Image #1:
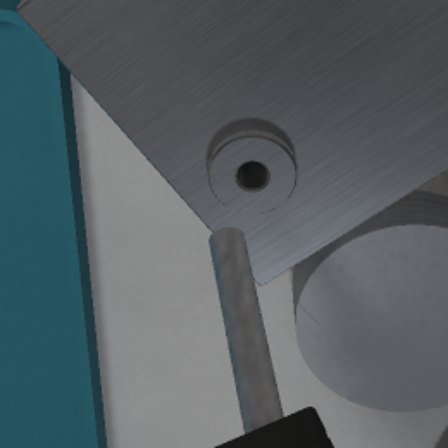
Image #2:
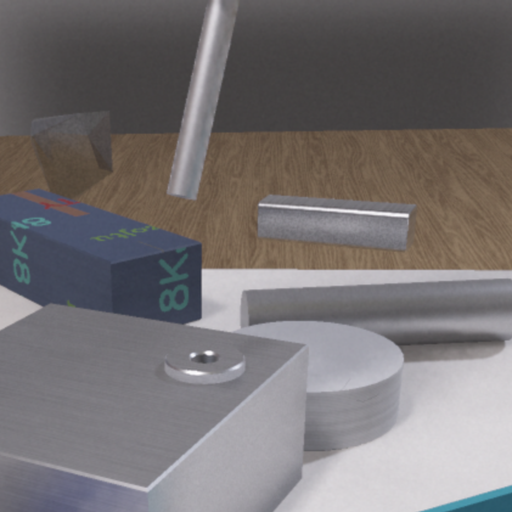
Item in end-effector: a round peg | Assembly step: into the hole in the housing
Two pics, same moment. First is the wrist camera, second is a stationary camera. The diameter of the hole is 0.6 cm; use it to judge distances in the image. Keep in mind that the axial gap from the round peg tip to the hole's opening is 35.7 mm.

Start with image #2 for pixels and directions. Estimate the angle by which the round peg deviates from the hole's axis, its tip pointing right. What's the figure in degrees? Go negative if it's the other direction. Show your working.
Tip at (181, 196)
30 mm back along its center line: (217, 31)
If it were straight, that would be at (179, 24)
The difference has a component of 37.6 px right
At about 5.57 px/mm, that's 37.6 / 5.57 = 6.8 mm
Its rear end leans asin(6.8 / 30) = 13° that way, so its tip points left
Final answer: -13
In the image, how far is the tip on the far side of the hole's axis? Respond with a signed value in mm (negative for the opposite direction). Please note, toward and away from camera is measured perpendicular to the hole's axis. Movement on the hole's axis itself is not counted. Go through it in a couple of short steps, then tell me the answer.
Image #2: tip at (181, 196), hole at (204, 357)
Image #1: tip at (226, 238), hole at (252, 176)
Let g be the gap along the axis, d the offset away from image #2's camera, and s the offset to the right in image #2
s ≈ -4.6 mm
In image #2 it looks 30.4 mm out along the axis: 0.93 g + 0.37 d = 30.4
In image #1 it looks -4.3 mm across the axis (right is positive): 0.89 d - 0.46 s = -4.3
Solving: g = 35.6 mm, d = -7.2 mm
Final answer: -7.2
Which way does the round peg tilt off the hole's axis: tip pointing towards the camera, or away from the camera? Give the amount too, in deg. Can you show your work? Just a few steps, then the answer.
If it were straight, the round peg would be seen about 77° from end-on
It's seen about 94° from end-on
Its rear end leans 94 - 77 = 17° away from the camera, so its tip points towards the camera
Final answer: towards, 17°
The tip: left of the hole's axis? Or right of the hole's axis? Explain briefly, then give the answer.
Tip at (181, 196), hole at (204, 357)
Gap along the axis ≈ 35.7 mm
Pushed straight in, it lands at (183, 370)
Its miss has a component of 21.8 px left
Scale that way ≈ 4.77 px/mm
Offset = 21.8 / 4.77 = 4.6 mm
Final answer: left
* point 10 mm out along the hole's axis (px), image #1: (253, 201)
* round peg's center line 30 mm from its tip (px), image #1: (260, 405)
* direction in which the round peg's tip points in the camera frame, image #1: [-0.13, -0.70, 0.70]
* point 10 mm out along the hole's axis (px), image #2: (204, 312)
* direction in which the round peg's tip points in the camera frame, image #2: [-0.21, 0.96, 0.19]
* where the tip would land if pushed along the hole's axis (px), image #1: (229, 142)
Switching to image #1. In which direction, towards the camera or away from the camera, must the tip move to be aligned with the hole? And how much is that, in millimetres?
away, 7.2 mm
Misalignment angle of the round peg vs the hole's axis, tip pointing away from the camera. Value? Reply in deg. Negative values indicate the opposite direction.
-20
